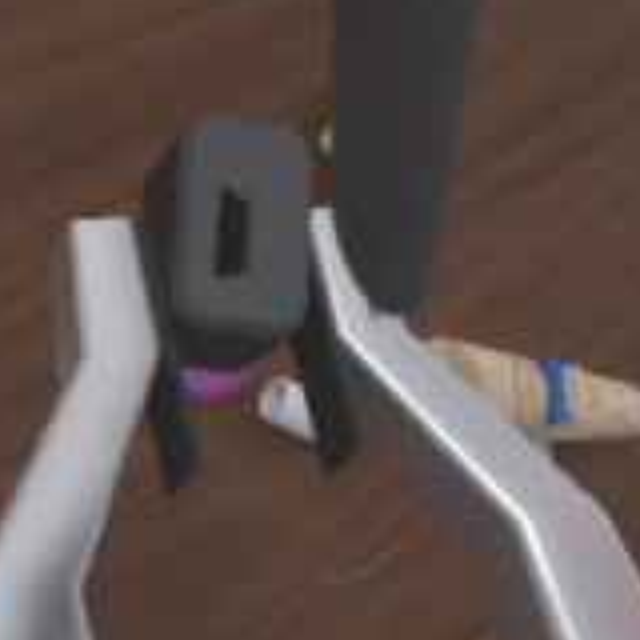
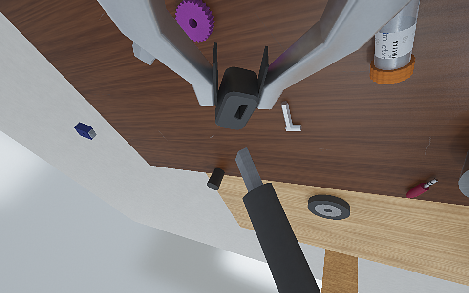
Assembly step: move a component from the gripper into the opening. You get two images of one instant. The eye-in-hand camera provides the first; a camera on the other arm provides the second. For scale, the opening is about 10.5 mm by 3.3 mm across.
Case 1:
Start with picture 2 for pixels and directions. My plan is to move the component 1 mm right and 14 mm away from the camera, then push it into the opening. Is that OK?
Not yet. Swing the component's rear end 20° left and 9° towards the camera, pivoting on its tip. Roll it 11° clockwise, as seen from its rear end. Then make that move, and guide it straight in.
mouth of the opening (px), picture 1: (233, 233)
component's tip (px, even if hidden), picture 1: (377, 269)
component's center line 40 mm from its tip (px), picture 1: (395, 71)
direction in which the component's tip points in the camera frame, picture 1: [-0.04, 0.35, 0.94]
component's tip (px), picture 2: (240, 154)
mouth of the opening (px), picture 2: (240, 112)
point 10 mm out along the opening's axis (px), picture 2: (241, 130)
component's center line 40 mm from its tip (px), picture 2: (294, 283)
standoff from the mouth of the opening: 29 mm
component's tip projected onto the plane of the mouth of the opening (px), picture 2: (238, 90)
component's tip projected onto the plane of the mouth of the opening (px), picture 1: (272, 351)
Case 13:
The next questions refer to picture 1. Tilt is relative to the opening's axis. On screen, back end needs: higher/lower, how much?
Lower, 2°
